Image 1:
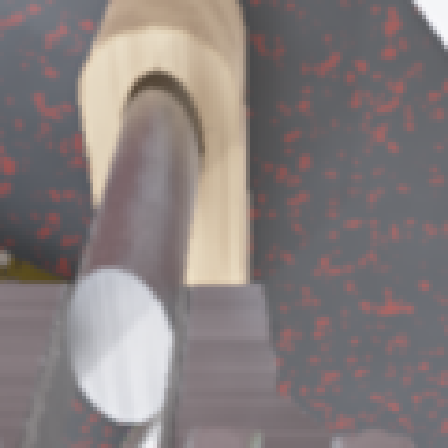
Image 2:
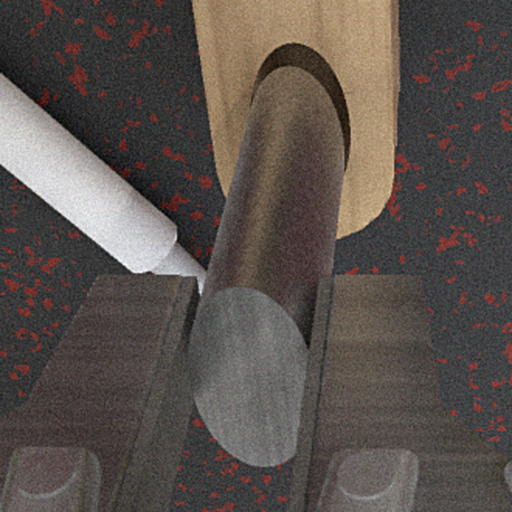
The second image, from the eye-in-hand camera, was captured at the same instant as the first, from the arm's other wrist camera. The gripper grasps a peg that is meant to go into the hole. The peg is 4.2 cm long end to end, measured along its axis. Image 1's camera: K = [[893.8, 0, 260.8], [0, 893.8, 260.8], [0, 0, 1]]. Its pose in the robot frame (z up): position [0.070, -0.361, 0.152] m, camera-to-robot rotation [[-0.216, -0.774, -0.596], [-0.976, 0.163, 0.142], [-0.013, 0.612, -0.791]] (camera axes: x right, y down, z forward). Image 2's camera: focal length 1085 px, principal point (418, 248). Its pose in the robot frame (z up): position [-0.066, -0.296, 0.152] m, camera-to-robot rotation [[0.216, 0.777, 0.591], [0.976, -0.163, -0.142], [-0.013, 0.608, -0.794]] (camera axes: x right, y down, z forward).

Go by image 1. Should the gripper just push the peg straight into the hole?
Yes. It's lined up and straight, so push it straight in.
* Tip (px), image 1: (159, 160)
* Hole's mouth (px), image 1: (162, 143)
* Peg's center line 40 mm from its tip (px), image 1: (124, 337)
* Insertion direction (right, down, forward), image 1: [0.01, -0.61, 0.79]
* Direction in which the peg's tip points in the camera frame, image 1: [0.01, -0.61, 0.79]
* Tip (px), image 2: (296, 151)
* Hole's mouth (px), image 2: (300, 129)
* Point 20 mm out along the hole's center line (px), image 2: (284, 217)
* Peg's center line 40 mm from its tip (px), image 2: (255, 366)
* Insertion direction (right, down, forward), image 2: [0.01, -0.61, 0.79]
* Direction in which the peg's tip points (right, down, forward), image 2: [0.01, -0.61, 0.79]
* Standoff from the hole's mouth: 5.4 mm
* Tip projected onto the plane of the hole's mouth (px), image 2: (300, 129)
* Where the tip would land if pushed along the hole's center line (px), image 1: (162, 143)
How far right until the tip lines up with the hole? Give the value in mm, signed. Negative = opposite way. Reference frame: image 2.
0.0
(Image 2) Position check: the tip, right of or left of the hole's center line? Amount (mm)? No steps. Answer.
0.0 mm
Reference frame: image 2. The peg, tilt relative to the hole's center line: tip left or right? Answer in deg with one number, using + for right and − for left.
0
